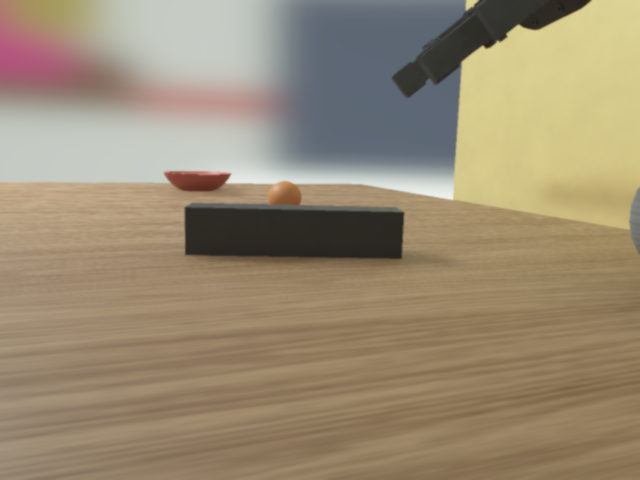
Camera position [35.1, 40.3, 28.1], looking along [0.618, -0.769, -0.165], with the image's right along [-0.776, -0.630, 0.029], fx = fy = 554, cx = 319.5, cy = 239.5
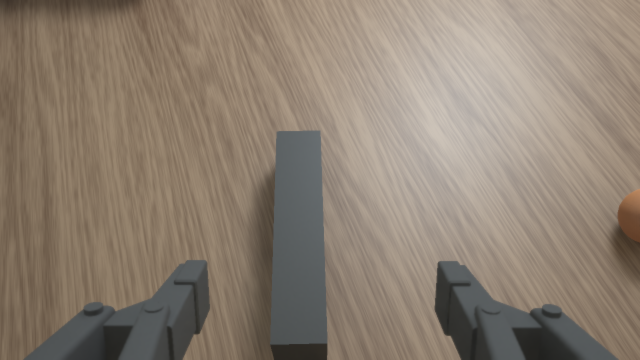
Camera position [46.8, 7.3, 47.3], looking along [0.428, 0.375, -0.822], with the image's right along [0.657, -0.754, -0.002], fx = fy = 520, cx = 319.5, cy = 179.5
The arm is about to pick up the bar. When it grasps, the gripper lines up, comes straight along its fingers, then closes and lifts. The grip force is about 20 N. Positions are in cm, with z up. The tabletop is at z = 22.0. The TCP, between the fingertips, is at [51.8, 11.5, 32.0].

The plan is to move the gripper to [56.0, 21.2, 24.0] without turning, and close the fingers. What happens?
A finger hits the bar on the way in.

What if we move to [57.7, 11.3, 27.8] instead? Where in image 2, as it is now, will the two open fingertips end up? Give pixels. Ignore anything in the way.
[333, 231] and [500, 232]
